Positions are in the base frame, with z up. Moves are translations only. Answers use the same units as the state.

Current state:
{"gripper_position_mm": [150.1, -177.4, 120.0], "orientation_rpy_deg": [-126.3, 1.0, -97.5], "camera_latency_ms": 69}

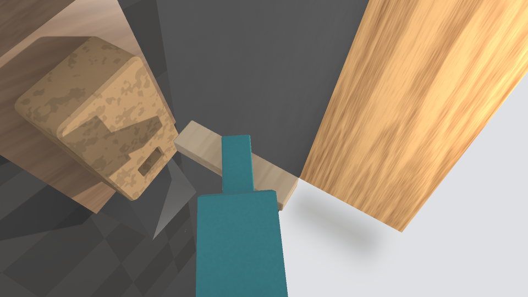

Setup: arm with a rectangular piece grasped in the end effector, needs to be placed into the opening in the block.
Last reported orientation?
[-126.3, 1.0, -97.5]

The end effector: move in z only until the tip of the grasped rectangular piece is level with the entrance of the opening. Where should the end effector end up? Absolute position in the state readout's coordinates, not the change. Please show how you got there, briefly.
Now at [150.1, -177.4, 120.0]
Move by [0.0, 0.0, -8.6]
x: 150.1 + 0.0 = 150.1
y: -177.4 + 0.0 = -177.4
z: 120.0 - 8.6 = 111.4
Final answer: [150.1, -177.4, 111.4]
